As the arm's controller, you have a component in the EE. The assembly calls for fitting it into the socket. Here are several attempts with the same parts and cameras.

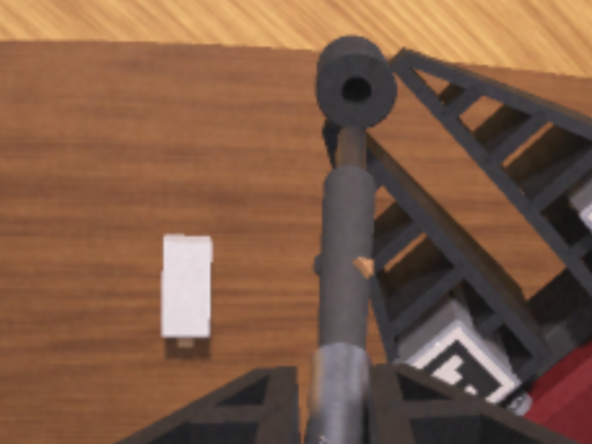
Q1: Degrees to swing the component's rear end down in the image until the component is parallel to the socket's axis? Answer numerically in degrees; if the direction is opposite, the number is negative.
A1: -19
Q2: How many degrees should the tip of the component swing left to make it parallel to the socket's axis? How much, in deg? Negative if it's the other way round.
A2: +4
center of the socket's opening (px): (356, 91)
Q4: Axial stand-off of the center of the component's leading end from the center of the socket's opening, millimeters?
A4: Unclear when looking along the axis: probably 1 to 15 mm. A side view would settle it.

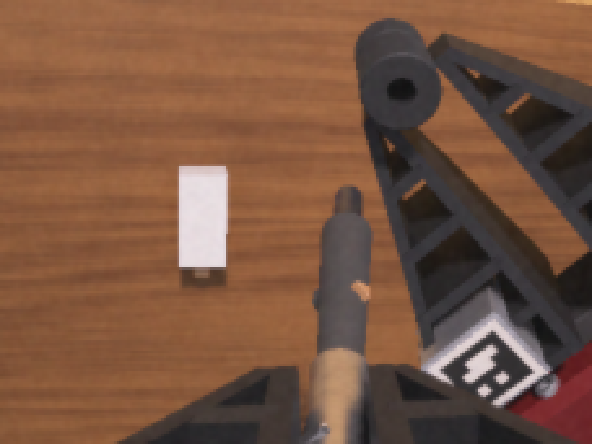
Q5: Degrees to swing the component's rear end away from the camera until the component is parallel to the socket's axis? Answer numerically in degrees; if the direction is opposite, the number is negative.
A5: +1
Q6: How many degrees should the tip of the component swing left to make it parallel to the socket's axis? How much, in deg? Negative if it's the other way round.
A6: +3
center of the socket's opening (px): (401, 92)
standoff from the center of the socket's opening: 8.8 mm

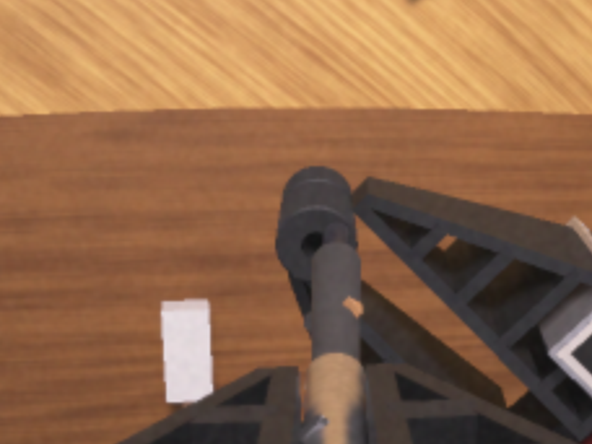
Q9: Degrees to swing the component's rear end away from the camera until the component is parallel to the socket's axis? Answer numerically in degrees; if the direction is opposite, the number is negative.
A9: 0
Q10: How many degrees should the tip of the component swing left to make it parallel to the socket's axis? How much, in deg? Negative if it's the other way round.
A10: +1
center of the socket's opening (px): (316, 245)
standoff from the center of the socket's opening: 0.2 mm

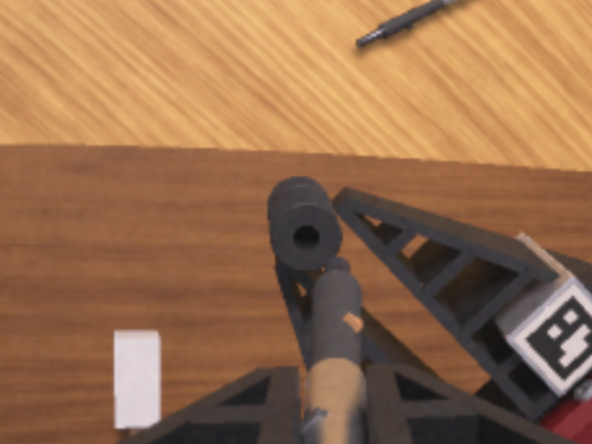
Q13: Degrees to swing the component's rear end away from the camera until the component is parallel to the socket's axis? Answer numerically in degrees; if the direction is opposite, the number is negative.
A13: +3
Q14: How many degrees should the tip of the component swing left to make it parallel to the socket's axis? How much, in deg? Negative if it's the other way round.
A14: +6
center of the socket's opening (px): (306, 238)
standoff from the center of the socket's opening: 17.4 mm
